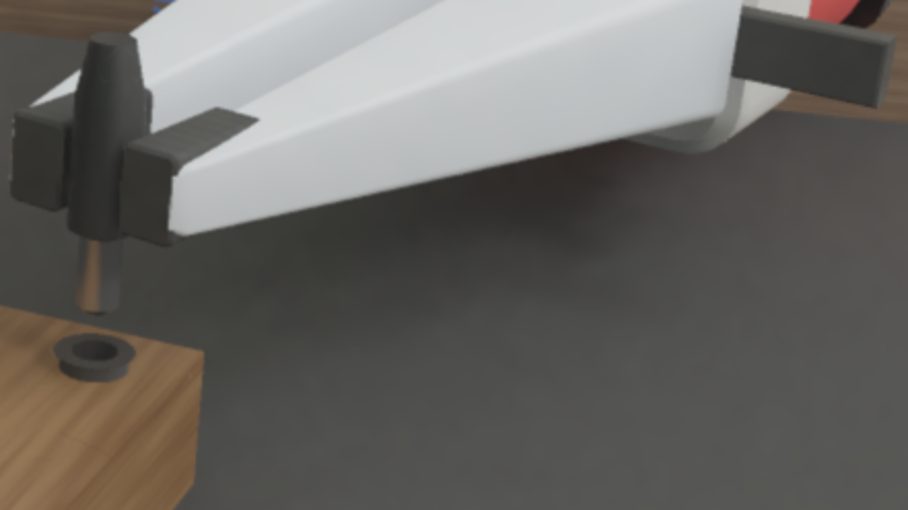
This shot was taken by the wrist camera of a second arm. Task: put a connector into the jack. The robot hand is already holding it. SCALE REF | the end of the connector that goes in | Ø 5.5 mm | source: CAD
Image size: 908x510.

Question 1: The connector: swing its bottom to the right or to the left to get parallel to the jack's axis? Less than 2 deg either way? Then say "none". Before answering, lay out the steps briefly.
Bottom at (96, 308)
30 mm back along its center line: (111, 79)
If it were straight, that would be at (111, 79)
The difference has a component of 0.0 px to the left
At about 8.35 px/mm, that's 0.0 / 8.35 = 0.0 mm
Its back end leans asin(0.0 / 30) = 0° that way
Answer: none

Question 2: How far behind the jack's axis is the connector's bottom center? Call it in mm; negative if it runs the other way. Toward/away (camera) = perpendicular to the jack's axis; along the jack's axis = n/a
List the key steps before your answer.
Bottom at (96, 308), jack at (94, 351)
Gap along the axis ≈ 5.8 mm
Pushed straight in, it lands at (94, 351)
Its miss has a component of 0.3 px toward the viewer
Scale that way ≈ 3.42 px/mm
Offset = 0.3 / 3.42 = 0.1 mm
Answer: -0.1

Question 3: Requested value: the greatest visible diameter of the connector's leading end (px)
31 px

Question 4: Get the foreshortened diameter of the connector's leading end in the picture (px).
13 px

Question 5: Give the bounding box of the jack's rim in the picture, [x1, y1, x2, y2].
[70, 340, 118, 361]

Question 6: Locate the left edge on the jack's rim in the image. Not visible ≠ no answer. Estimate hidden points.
(70, 349)

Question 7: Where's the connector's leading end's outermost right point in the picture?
(112, 309)

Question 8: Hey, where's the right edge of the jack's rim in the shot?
(118, 352)

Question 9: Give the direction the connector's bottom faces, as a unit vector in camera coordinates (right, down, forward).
[-0.06, 0.95, 0.30]

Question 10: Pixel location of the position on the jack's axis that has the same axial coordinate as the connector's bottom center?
(97, 308)
